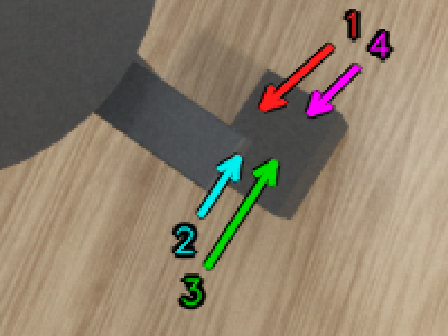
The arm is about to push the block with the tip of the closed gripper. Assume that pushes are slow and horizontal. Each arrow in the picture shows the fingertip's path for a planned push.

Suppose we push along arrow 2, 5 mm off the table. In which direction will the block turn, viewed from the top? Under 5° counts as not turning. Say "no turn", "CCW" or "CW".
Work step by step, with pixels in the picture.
The push goes from (201, 214) to (237, 158).
In the picture, it goes mostly up.
The center of mass is at (279, 146). Projected to the push's height, it's at (285, 151).
The push's line passes left of the center of mass.
Pushing up, left of the center of mass, turns it clockwise.
Answer: CW
